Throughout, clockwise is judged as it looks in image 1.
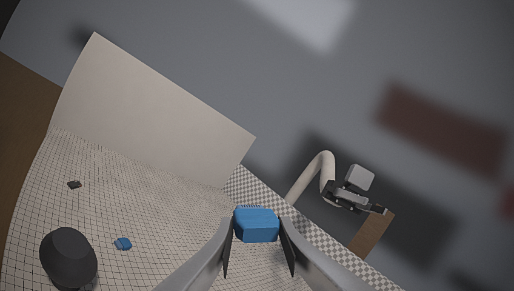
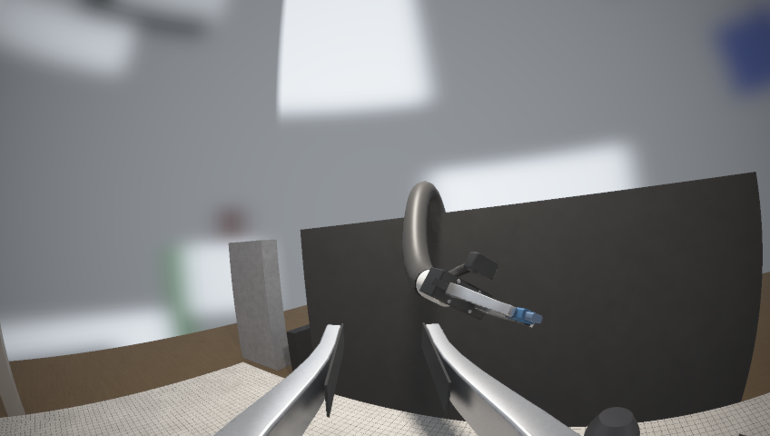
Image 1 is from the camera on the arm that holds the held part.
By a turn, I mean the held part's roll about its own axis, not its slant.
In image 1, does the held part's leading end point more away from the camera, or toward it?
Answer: Away

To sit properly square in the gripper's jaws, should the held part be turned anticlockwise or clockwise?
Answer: Anticlockwise
